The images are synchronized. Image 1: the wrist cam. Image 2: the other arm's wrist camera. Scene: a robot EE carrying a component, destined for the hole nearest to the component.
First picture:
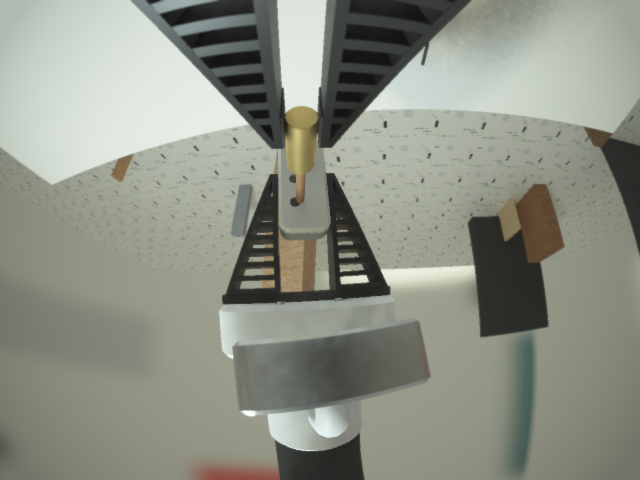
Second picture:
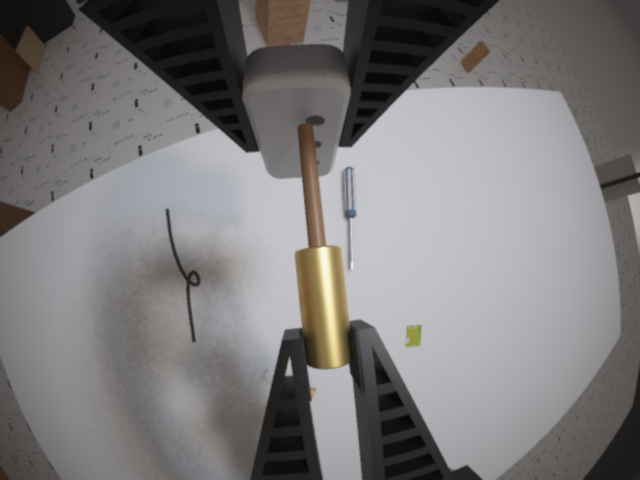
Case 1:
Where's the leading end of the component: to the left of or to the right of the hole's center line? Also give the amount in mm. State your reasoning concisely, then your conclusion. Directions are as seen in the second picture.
Tip at [305, 127], hole at [314, 121]
Gap along the axis ≈ 2.0 mm
Pushed straight in, it lands at [304, 122]
Its miss has a component of 9.8 px to the left
Scale that way ≈ 3.02 px/mm
Offset = 9.8 / 3.02 = 3.2 mm
Answer: 3.2 mm left
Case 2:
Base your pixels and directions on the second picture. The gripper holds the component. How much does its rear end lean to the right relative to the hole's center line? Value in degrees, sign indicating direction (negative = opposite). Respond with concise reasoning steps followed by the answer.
Tip at [305, 127]
50 mm back along its center line: [321, 282]
If it were straight, that would be at [314, 283]
The difference has a component of 6.3 px to the right
At about 3.51 px/mm, that's 6.3 / 3.51 = 1.8 mm
Its rear end leans asin(1.8 / 50) = 2° that way, so its tip points to the left
Answer: 2
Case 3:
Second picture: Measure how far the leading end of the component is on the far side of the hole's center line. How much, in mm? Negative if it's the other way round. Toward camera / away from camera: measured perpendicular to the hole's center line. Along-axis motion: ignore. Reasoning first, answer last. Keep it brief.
The second picture: tip at [305, 127], hole at [314, 121]
The first picture: tip at [300, 199], hole at [295, 201]
Let g be the gap along the axis, d the offset away from the second picture's camera, and s the offset to the right in the second picture
s ≈ -3.2 mm
In the second picture it looks 1.7 mm out along the axis: 0.84 g + 0.55 d + 0.01 s = 1.7
In the first picture it looks 1.4 mm out along the axis: 0.44 g + 0.89 d - 0.12 s = 1.4
Solving: g = 1.9 mm, d = 0.2 mm
Answer: 0.2
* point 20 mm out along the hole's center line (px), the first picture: [295, 186]
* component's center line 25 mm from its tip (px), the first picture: [300, 179]
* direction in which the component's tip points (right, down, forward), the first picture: [-0.07, 0.31, 0.95]
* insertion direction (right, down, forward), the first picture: [-0.10, 0.31, 0.94]
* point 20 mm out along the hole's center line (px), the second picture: [318, 176]
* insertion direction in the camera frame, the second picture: [-0.07, -0.99, 0.15]
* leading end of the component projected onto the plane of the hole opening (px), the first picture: [300, 201]
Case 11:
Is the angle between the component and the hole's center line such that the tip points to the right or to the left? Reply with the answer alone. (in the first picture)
right
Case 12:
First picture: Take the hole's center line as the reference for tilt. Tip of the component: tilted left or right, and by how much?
Right by 2°
